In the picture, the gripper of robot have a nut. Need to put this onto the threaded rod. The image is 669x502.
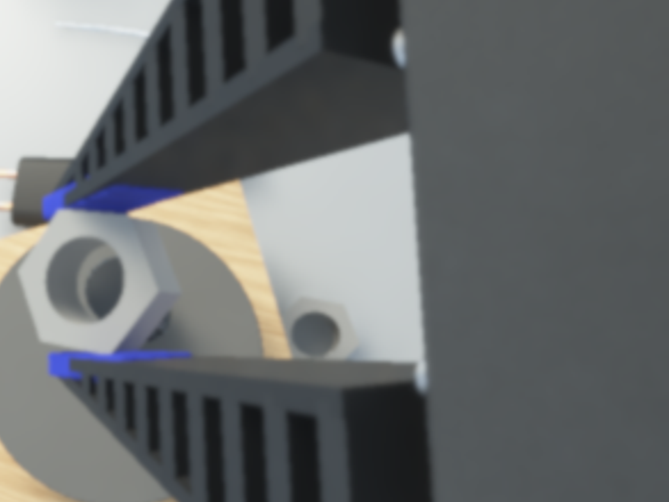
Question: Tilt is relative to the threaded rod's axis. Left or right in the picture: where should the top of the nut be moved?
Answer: Right
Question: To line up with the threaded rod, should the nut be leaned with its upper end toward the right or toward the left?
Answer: Its upper end should be leaned toward the right.
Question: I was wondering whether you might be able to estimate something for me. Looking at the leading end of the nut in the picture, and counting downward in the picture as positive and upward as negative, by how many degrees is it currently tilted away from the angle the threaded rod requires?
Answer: -7°
